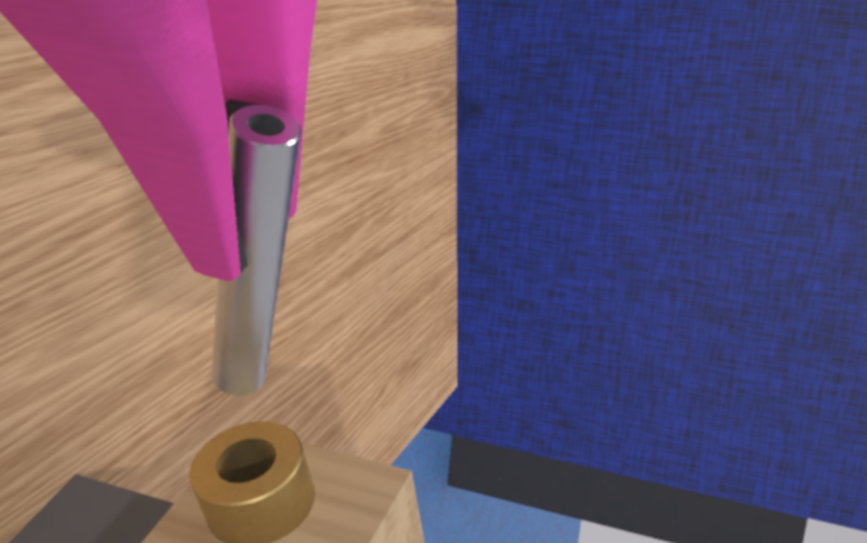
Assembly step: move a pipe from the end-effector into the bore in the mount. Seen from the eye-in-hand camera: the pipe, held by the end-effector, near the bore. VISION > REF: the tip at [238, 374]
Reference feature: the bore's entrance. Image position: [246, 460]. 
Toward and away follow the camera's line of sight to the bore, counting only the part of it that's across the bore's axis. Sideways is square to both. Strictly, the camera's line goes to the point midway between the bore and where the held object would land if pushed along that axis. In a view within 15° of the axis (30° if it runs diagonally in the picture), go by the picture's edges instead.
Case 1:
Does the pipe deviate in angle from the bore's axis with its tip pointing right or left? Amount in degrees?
Left, 14°
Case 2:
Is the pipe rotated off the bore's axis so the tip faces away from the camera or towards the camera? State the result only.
Away
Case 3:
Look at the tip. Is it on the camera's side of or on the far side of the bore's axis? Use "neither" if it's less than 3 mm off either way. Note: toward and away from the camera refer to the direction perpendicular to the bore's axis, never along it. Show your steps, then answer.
Tip at [238, 374], bore at [246, 460]
Gap along the axis ≈ 17.2 mm
Pushed straight in, it lands at [259, 437]
Its miss has a component of 16.7 px away from the camera
Scale that way ≈ 3.4 px/mm
Offset = 16.7 / 3.4 = 4.9 mm
Answer: Far side
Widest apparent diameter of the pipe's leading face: 55 px
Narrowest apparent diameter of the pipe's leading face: 41 px
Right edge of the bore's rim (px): [275, 449]
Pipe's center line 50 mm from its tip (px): [261, 168]
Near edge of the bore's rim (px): [252, 480]
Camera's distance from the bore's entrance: 17.9 cm
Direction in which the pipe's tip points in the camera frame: [-0.26, 0.67, 0.69]
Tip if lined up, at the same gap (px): [223, 396]
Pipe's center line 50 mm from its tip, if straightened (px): [159, 134]
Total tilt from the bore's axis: 21°
